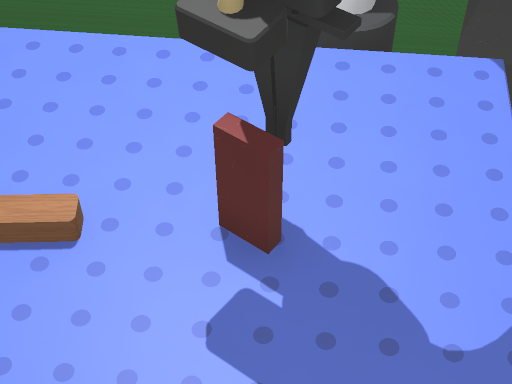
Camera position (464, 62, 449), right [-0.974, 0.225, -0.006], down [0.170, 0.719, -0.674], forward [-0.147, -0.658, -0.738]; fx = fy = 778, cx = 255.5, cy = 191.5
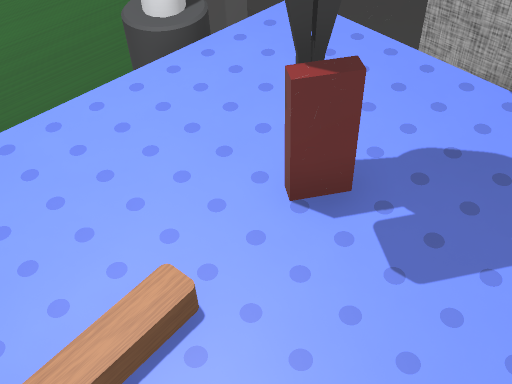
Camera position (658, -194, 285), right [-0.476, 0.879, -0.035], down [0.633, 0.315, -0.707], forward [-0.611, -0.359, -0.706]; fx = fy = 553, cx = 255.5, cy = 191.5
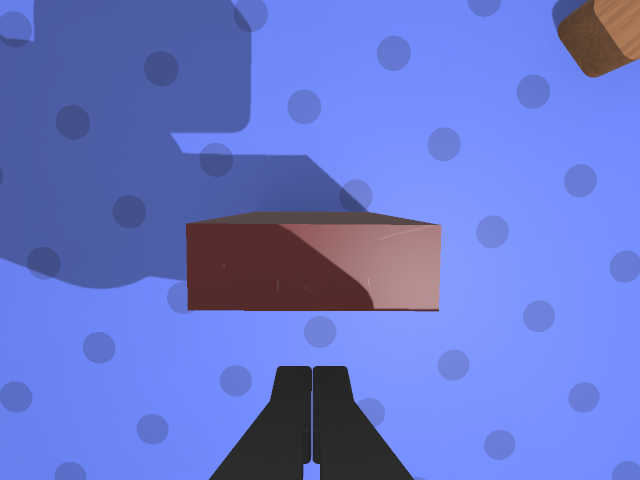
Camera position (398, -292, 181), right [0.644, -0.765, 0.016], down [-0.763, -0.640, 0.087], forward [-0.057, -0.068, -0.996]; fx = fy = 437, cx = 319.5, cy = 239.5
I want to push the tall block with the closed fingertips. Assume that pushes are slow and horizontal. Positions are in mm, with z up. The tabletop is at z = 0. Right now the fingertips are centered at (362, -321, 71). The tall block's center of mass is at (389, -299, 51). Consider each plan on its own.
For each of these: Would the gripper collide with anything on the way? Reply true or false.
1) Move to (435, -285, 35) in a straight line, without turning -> true
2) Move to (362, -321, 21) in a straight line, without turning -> false
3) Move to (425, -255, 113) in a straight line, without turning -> true
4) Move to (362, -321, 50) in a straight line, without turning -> false
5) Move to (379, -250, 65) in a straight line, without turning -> true
